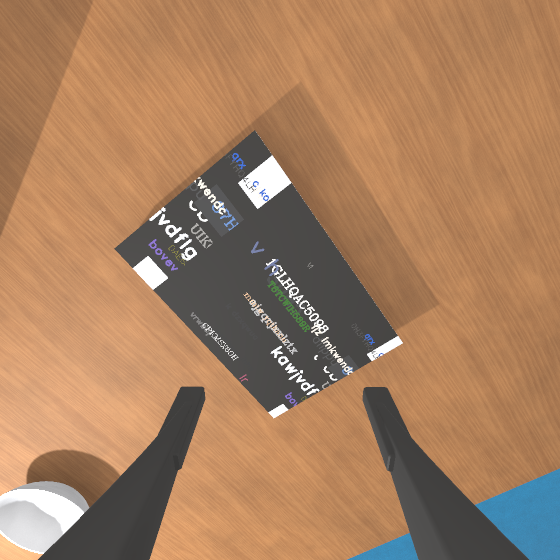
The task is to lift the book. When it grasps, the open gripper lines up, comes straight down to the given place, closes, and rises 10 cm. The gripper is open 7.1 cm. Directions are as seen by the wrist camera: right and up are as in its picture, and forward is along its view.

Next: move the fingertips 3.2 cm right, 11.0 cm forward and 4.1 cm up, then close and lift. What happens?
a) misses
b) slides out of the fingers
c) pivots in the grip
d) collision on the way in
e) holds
a

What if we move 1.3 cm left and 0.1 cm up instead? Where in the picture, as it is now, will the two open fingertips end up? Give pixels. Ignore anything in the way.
(175, 389) and (332, 390)

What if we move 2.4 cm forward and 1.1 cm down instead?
(216, 396) and (350, 397)

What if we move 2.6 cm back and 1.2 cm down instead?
(187, 451) and (382, 453)
